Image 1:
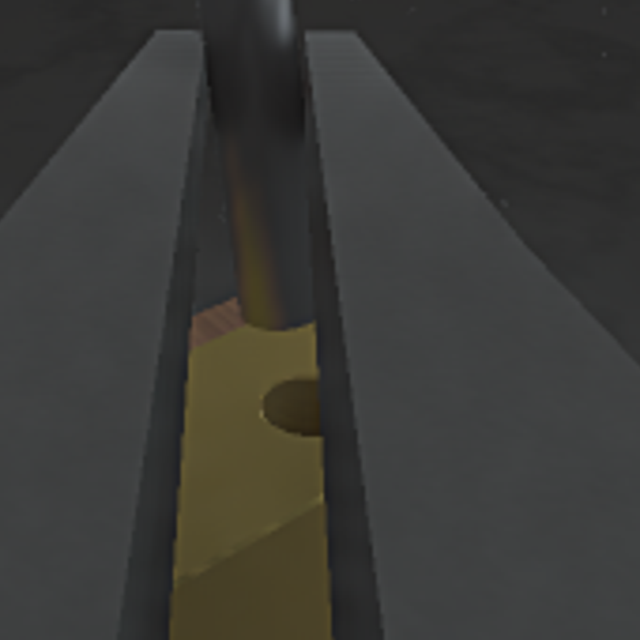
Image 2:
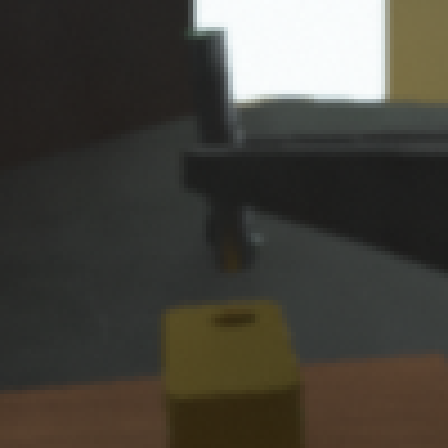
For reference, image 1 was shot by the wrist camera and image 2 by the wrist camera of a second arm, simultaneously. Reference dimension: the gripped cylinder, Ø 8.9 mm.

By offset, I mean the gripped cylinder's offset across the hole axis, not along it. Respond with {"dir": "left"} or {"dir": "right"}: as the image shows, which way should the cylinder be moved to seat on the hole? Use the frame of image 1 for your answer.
{"dir": "right"}

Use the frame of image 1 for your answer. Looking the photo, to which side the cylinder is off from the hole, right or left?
Left

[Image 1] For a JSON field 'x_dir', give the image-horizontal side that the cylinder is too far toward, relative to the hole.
left

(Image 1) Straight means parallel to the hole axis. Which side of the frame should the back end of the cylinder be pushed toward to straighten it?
Right

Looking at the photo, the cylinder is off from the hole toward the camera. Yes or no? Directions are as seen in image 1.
Yes
